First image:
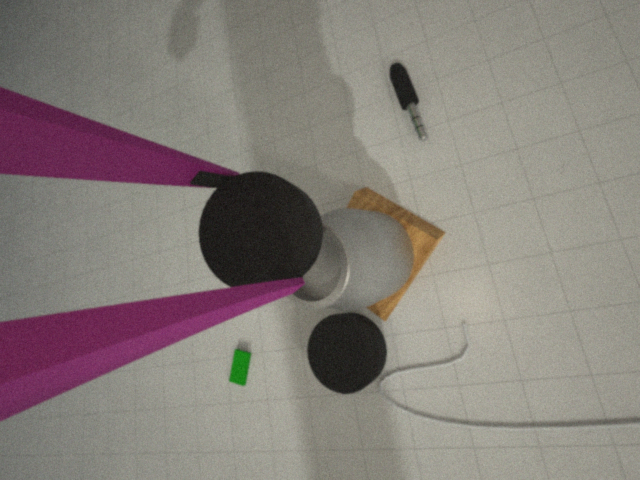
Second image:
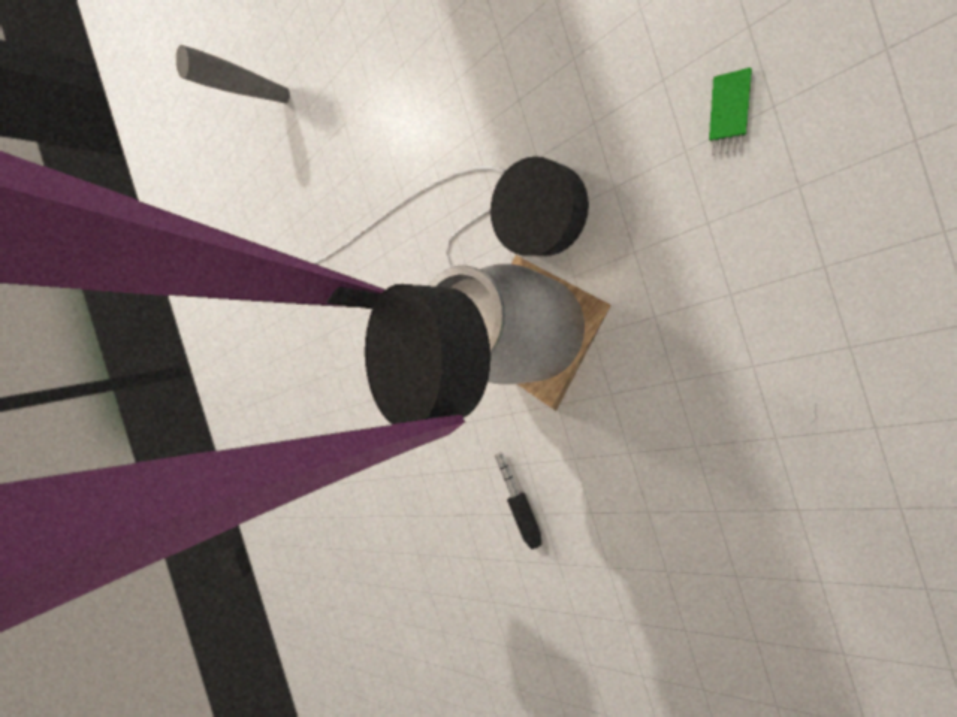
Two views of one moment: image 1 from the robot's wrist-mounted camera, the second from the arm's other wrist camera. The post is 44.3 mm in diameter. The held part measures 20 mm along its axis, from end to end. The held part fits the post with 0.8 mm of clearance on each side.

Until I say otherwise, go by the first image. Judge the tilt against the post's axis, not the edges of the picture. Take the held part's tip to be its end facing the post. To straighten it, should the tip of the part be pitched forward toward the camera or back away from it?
The tip should be pitched forward toward the camera.
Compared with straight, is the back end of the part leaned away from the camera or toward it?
Toward the camera
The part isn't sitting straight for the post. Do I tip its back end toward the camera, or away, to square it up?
Away
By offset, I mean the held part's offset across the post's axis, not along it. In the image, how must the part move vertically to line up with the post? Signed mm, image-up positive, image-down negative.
-16.4 mm
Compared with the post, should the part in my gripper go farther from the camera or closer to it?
It should go closer to the camera.
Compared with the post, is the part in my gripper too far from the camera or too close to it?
It's too far from the camera.
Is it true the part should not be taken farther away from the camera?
Yes
